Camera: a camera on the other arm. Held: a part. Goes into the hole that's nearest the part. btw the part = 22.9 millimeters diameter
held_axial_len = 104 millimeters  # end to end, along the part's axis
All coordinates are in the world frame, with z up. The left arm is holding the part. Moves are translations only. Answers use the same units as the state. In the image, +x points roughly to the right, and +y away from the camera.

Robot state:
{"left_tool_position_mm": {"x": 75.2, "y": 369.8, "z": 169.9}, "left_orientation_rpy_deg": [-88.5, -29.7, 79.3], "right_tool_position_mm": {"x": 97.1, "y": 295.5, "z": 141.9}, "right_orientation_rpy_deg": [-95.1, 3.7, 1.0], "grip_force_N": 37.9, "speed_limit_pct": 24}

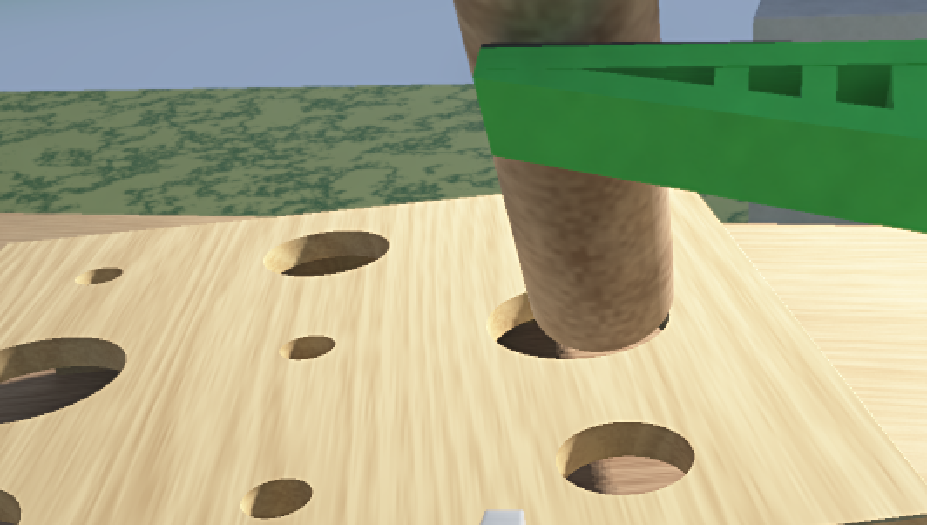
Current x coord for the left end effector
75.2 mm
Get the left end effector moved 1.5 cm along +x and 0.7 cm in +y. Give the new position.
{"x": 90.2, "y": 376.8, "z": 169.9}
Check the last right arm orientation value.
[-95.1, 3.7, 1.0]
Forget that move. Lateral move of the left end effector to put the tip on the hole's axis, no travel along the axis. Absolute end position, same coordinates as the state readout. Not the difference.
{"x": 77.7, "y": 367.0, "z": 169.9}
